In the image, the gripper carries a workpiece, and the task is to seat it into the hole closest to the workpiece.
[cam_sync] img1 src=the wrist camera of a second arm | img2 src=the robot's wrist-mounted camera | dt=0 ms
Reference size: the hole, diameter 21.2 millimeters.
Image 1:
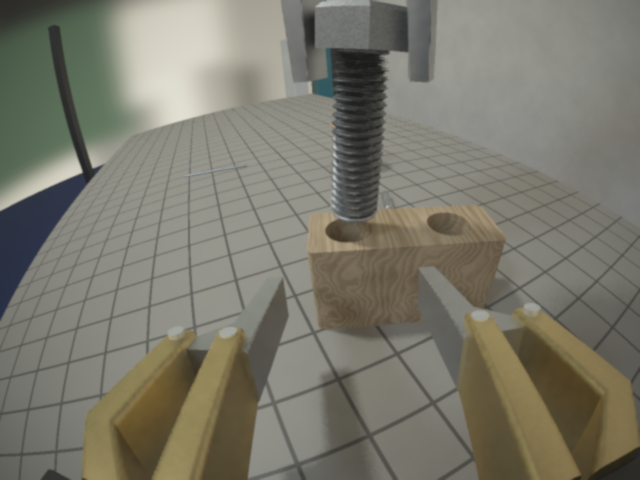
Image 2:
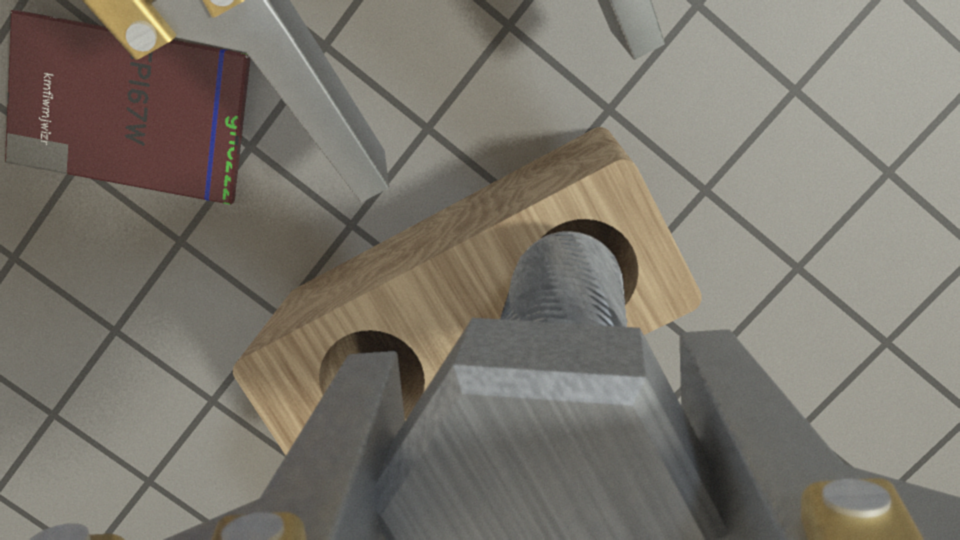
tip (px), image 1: (353, 211)
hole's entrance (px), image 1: (348, 229)
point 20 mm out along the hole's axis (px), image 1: (346, 188)
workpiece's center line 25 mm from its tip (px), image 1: (357, 155)
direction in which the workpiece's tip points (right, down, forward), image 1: [-0.01, 0.80, 0.61]
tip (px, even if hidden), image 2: (567, 282)
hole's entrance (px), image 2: (582, 272)
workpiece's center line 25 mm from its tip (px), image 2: (562, 330)
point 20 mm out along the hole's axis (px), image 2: (591, 305)
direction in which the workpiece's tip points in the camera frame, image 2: [0.12, -0.28, 0.95]
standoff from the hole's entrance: 10.6 mm
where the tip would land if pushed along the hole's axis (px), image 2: (564, 266)
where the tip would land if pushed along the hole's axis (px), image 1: (354, 232)

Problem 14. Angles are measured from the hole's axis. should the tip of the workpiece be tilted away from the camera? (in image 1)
no

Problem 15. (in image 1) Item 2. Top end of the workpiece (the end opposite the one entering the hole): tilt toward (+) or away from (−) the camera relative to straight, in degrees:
2°

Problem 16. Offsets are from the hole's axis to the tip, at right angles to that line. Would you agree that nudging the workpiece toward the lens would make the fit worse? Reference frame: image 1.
Yes
